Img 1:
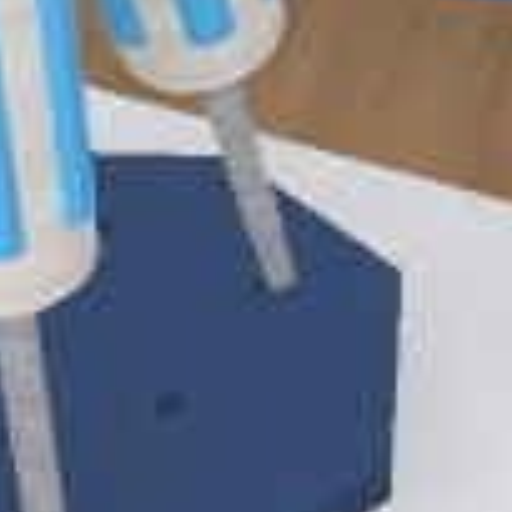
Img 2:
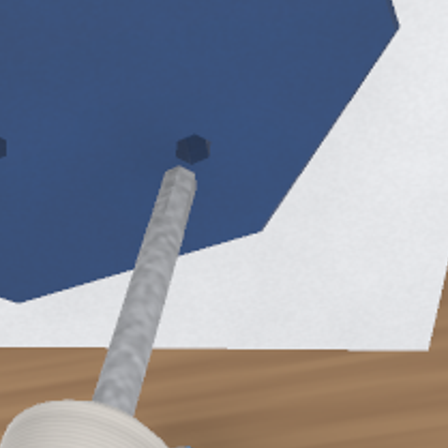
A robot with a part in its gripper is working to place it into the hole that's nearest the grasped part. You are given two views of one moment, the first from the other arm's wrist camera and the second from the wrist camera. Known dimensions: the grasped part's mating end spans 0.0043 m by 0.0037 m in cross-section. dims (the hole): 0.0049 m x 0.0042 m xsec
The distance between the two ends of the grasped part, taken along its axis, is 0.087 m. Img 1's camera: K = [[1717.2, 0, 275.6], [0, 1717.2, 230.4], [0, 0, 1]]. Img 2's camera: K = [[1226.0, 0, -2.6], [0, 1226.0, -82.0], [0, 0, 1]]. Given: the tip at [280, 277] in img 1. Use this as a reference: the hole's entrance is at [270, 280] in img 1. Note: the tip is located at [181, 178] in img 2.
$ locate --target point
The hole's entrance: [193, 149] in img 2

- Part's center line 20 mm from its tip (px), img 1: [249, 180]
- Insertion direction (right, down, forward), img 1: [0.03, 0.79, 0.61]
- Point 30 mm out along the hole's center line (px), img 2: [231, 330]
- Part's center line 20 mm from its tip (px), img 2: [148, 286]
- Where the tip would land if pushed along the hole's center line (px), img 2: [178, 165]
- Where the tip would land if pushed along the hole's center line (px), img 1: [281, 293]
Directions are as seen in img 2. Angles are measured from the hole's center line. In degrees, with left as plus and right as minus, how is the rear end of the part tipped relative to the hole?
+17°
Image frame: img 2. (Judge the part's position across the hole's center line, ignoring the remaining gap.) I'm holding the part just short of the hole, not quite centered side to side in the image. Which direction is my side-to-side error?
Leftward.
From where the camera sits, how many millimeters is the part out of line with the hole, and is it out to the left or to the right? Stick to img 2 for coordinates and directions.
2.2 mm, to the left
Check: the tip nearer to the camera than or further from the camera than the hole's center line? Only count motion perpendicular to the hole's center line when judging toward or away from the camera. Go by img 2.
Further
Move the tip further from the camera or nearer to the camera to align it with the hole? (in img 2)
Nearer
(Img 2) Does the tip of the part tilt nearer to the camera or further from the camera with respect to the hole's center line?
Further
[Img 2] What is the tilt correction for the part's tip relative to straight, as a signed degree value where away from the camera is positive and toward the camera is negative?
-6°
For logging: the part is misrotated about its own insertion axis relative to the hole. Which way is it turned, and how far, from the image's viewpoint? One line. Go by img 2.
counterclockwise 9 degrees
